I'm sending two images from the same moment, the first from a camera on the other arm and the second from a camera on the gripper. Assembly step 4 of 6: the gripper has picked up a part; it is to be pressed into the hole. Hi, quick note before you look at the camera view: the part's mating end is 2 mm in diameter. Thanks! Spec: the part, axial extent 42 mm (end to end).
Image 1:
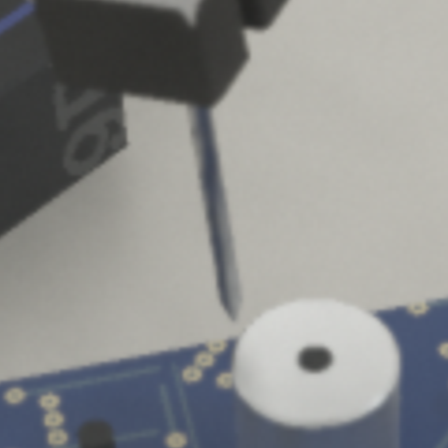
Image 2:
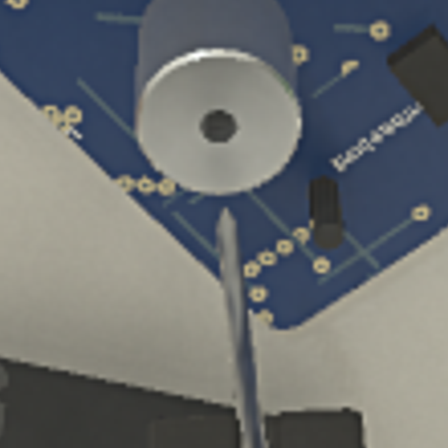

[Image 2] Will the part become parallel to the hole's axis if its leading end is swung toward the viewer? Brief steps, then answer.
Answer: If it were straight, the part would be seen about 34° from end-on
It's seen about 36° from end-on
Its tail end leans 36 - 34 = 2° away from the viewer, so its leading end points toward the viewer
Final answer: no

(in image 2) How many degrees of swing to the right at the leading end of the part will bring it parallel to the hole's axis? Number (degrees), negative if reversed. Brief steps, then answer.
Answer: Leading end at (225, 208)
30 mm back along its center line: (252, 435)
If it were straight, that would be at (234, 425)
The difference has a component of 16.9 px to the right
At about 12.8 px/mm, that's 16.9 / 12.8 = 1.3 mm
Its tail end leans asin(1.3 / 30) = 2° that way, so its leading end points to the left
Final answer: 2

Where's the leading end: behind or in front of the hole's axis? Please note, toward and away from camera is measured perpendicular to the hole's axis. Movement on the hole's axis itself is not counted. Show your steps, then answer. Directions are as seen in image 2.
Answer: Image 2: leading end at (225, 208), hole at (218, 126)
Image 1: leading end at (234, 321), hole at (314, 358)
Let g be the gap along the axis, d the offset away from image 2's camera, and s the offset to the right in image 2
s ≈ 0.3 mm
In image 2 it looks 7.3 mm out along the axis: 0.51 g + 0.86 d = 7.3
In image 1 it looks -6.8 mm across the axis (right is positive): -0.89 d - 0.45 s = -6.8
Solving: g = 1.7 mm, d = 7.5 mm
Final answer: behind
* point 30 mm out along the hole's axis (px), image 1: (304, 97)
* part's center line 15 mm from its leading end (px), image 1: (214, 200)
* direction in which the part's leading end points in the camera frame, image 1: [0.07, 0.55, 0.83]
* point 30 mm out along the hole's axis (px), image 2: (227, 336)
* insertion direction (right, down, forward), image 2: [-0.07, -0.69, 0.72]
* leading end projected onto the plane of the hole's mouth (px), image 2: (224, 198)
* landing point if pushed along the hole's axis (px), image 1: (235, 334)
